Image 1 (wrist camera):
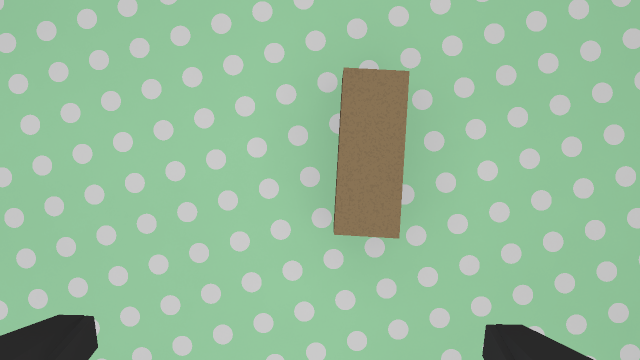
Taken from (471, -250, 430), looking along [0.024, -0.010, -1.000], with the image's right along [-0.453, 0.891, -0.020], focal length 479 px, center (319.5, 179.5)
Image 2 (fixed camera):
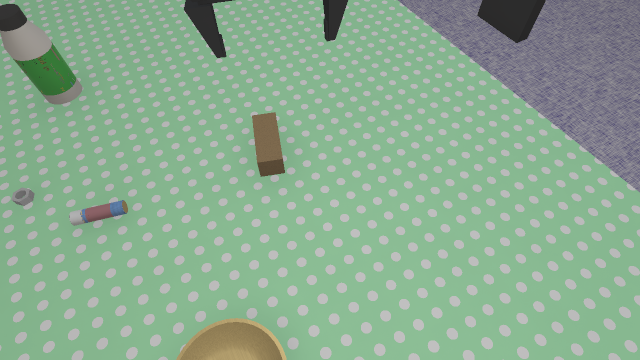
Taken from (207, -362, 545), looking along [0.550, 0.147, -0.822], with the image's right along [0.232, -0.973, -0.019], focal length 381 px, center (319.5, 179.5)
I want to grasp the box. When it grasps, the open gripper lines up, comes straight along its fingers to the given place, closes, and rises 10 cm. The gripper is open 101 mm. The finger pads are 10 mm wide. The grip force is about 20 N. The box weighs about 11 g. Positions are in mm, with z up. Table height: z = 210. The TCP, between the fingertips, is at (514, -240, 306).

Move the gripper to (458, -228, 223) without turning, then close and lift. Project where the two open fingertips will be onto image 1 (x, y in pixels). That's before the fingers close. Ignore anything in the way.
(271, 166) and (506, 169)

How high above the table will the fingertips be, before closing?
13 mm

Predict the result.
It's held firmly, and lifts cleanly.
